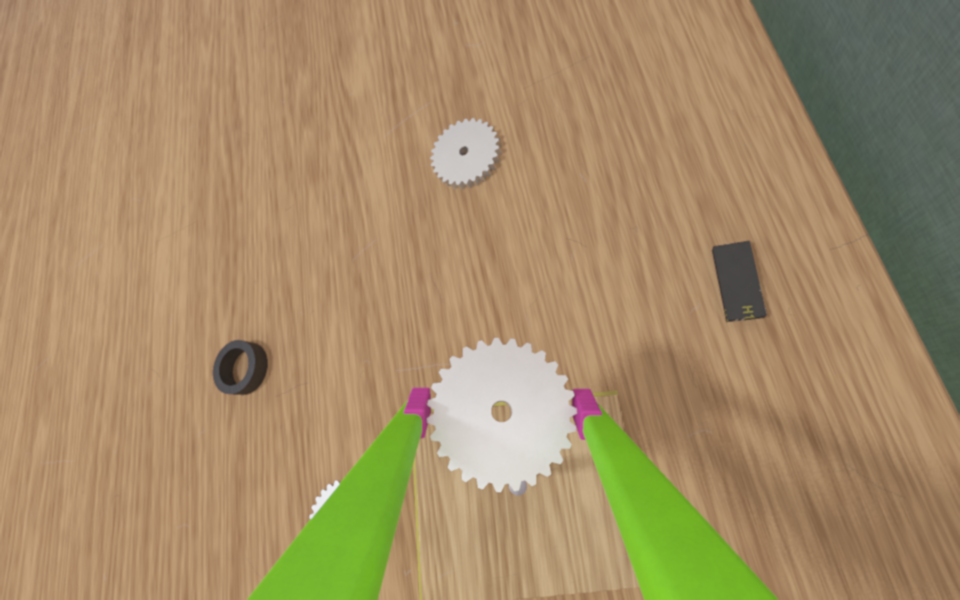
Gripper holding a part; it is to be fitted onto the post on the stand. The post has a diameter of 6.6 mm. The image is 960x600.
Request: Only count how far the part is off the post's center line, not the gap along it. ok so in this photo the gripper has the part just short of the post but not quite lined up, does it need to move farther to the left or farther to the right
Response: farther to the right
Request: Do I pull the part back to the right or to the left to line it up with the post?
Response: right
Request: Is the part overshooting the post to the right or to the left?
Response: left
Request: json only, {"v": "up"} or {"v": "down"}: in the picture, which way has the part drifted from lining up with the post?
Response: {"v": "up"}
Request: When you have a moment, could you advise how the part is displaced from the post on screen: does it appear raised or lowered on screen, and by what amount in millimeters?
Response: Raised, 25 mm
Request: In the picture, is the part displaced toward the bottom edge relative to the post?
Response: No
